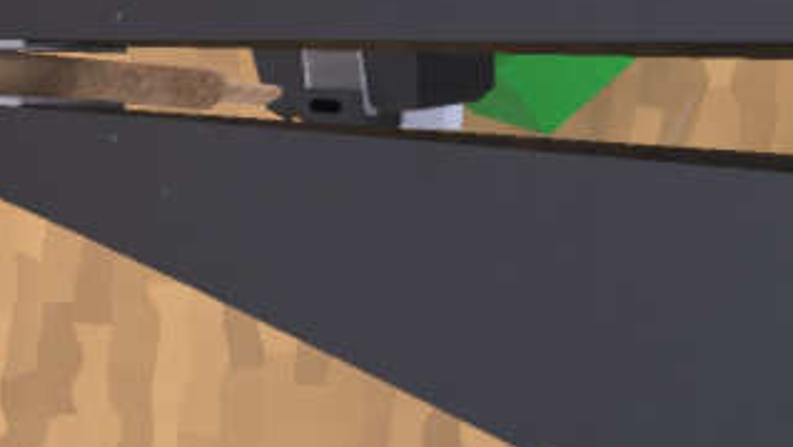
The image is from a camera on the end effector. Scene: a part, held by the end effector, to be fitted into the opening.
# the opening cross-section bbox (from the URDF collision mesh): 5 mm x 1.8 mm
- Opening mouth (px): (325, 106)
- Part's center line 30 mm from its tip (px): (49, 76)
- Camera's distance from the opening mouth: 16.1 cm
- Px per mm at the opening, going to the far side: 6.5
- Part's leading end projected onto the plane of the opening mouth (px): (318, 97)
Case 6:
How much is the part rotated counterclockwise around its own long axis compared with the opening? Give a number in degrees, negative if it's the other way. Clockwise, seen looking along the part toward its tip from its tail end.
+20
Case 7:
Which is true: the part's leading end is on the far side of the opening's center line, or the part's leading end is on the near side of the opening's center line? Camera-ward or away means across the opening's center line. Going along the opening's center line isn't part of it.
Far side
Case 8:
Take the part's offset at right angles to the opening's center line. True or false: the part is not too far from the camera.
False
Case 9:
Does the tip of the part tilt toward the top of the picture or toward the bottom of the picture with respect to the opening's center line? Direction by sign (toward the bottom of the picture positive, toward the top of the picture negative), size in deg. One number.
+2
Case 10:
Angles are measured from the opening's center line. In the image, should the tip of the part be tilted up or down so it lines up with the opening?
up
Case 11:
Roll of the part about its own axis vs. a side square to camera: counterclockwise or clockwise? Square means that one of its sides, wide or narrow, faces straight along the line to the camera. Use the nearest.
Counterclockwise
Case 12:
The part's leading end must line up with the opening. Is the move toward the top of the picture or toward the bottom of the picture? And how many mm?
Down, 1.0 mm
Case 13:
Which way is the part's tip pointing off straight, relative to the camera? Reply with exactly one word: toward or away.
toward
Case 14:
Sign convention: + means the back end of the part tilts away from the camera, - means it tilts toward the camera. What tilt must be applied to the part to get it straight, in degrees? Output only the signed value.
-15
